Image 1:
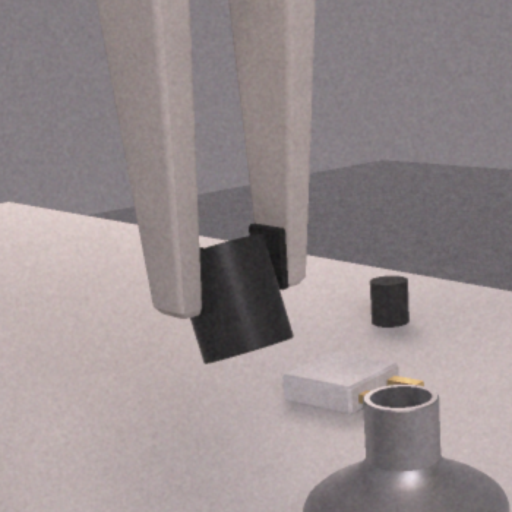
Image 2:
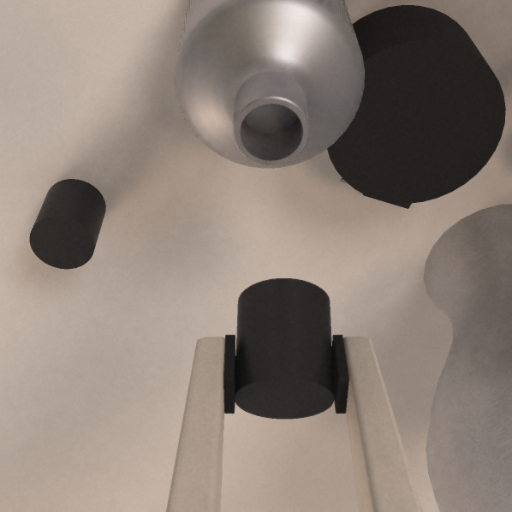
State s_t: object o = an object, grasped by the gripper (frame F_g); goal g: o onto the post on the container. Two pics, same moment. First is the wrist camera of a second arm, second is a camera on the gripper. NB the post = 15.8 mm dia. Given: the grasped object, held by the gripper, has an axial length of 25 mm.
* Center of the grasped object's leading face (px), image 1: x=249, y=351
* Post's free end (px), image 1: x=400, y=396
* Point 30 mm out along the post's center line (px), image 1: x=394, y=254
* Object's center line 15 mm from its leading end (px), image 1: x=230, y=288
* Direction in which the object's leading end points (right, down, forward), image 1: [0.29, 0.96, 0.08]
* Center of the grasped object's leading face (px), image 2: x=283, y=302
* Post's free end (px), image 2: x=271, y=132
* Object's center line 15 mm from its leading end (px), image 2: x=284, y=360
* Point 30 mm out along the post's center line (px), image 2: x=275, y=211
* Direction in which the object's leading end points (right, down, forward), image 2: [0.02, -0.82, 0.57]
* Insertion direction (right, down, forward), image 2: [0.00, -0.59, 0.81]
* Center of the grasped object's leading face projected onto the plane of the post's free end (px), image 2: x=283, y=292
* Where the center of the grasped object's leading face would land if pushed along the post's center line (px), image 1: x=250, y=366
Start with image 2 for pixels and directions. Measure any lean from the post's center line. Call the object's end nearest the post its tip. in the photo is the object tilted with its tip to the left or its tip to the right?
right
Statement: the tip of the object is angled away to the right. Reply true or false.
true
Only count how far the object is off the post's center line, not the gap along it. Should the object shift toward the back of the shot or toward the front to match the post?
Toward the front
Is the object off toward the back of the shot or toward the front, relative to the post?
Toward the back
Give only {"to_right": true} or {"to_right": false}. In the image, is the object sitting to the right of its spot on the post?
{"to_right": true}
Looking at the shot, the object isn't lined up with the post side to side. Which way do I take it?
Left
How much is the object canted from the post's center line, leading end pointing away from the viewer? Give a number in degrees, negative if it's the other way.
-19.4
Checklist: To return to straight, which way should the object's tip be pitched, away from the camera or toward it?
The tip should be pitched 19.4° away from the camera.
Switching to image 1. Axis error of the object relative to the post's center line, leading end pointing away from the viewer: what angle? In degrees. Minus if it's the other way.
-14.9
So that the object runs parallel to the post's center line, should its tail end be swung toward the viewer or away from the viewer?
Toward
